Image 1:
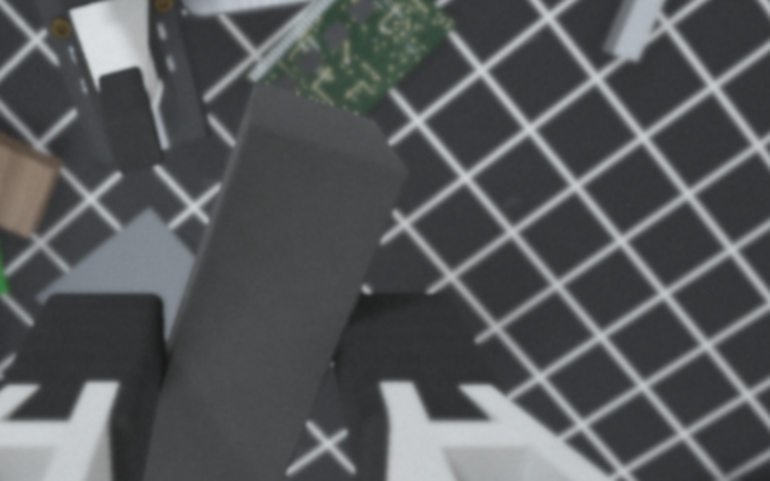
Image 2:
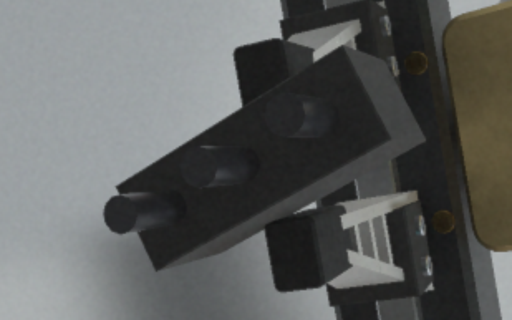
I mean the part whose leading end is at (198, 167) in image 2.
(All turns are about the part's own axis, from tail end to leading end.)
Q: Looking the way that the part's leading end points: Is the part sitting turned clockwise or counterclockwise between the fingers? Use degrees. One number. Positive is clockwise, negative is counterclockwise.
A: 19

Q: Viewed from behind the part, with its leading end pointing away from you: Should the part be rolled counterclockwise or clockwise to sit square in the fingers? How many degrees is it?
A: counterclockwise, 19°

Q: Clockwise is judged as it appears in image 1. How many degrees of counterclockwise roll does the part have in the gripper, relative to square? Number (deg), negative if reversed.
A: -19
